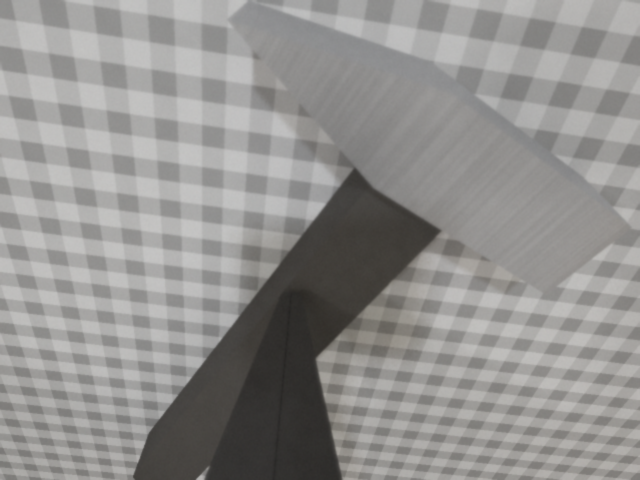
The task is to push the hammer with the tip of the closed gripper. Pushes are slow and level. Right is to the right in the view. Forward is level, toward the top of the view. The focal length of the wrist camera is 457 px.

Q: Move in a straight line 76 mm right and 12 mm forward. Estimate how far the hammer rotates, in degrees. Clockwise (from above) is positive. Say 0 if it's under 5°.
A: -10

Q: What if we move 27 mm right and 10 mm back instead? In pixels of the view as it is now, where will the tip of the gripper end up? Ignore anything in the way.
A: (388, 326)
